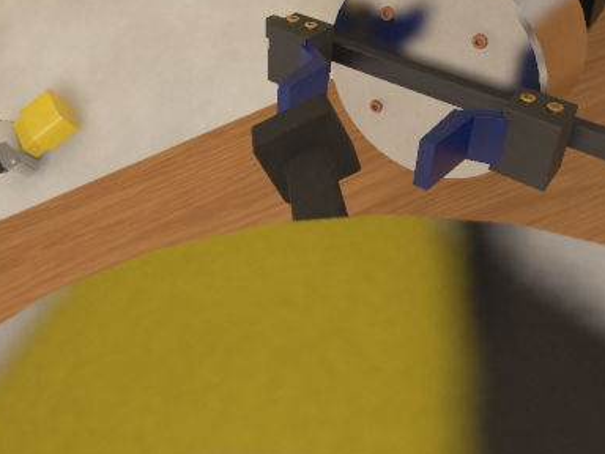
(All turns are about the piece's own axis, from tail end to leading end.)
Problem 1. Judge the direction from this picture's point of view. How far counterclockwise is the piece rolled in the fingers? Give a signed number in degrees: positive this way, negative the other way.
+26
